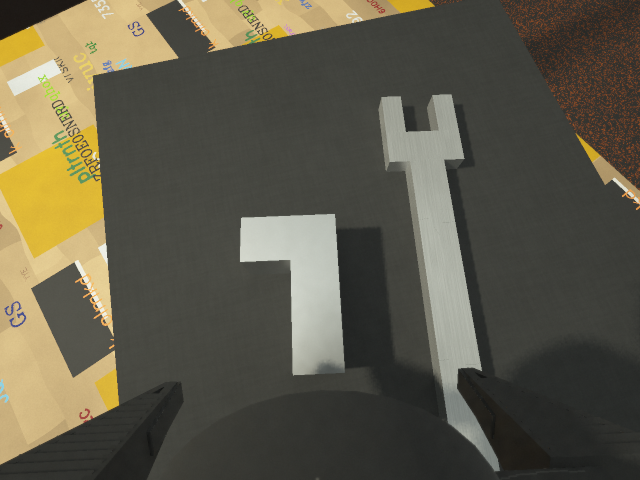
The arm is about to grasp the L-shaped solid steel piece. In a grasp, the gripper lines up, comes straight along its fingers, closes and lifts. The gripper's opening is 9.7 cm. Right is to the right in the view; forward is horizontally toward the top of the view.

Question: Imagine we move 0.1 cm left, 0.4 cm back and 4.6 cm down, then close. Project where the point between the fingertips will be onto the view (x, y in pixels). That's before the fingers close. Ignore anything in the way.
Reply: [318, 384]

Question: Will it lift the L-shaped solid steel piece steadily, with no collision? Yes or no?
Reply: No
